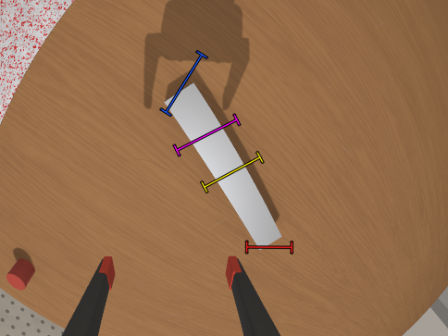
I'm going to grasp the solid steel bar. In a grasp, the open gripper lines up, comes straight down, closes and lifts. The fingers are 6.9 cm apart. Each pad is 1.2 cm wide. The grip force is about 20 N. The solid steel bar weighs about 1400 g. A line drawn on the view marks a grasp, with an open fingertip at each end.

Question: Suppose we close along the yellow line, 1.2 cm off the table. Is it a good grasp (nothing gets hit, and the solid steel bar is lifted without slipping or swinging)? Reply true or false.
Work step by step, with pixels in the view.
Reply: Open fingertips: (204, 187) and (259, 157)
Way in: clear.
The fingers overlap it by 1.5 cm from their tips.
Width at the pads: 3.3 cm
Once gripped, the pads press on it head-on.
Weight: about 1400 g
Center of mass: (231, 175), 0.2 cm horizontally from the middle of where it's gripped
The pads can hold that.
Answer: true
